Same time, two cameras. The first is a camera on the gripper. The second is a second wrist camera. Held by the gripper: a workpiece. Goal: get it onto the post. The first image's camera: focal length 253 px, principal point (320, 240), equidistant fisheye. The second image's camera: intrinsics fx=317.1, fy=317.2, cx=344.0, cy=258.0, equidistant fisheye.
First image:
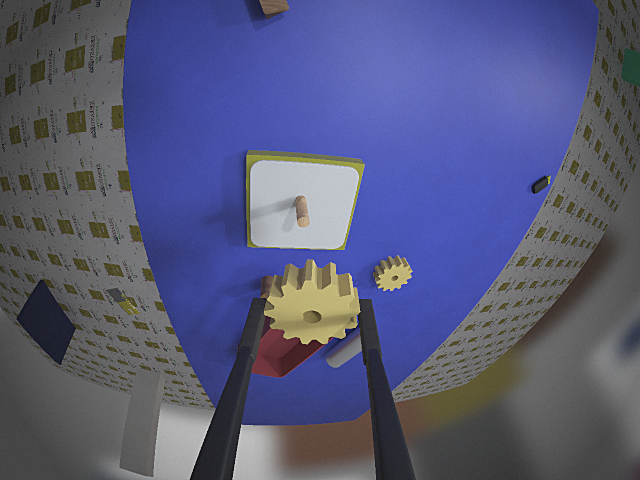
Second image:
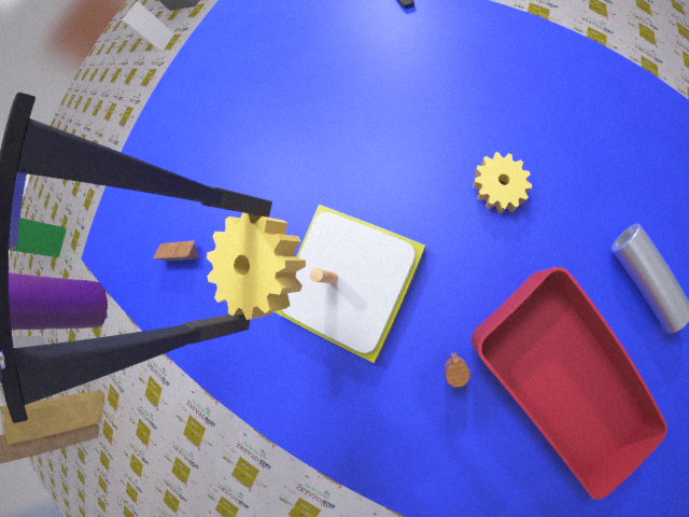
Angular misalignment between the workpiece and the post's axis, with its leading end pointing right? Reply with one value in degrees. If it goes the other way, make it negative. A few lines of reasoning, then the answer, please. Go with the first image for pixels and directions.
Leading end at (313, 295)
10 mm back along its center line: (312, 307)
If it were straight, that would be at (314, 308)
The difference has a component of 2.4 px left
At about 1.81 px/mm, that's 2.4 / 1.81 = 1.3 mm
Its rear end leans asin(1.3 / 10) = 7° that way, so its leading end points right
Answer: 7
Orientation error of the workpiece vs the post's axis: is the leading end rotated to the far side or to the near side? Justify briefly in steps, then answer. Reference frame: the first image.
If it were straight, the workpiece would be seen about 50° from end-on
It's seen about 44° from end-on
Its rear end leans 50 - 44 = 6° to the near side, so its leading end points to the far side
Answer: far side
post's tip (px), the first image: (303, 222)
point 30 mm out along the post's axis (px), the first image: (306, 245)
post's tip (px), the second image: (316, 275)
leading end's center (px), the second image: (263, 265)
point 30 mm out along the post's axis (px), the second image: (299, 272)
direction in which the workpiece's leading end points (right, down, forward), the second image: [0.41, 0.01, 0.91]
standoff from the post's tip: 76.9 mm
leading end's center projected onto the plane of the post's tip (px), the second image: (316, 275)
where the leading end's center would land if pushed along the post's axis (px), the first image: (303, 222)
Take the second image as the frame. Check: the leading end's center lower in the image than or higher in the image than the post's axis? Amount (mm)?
0.0 mm
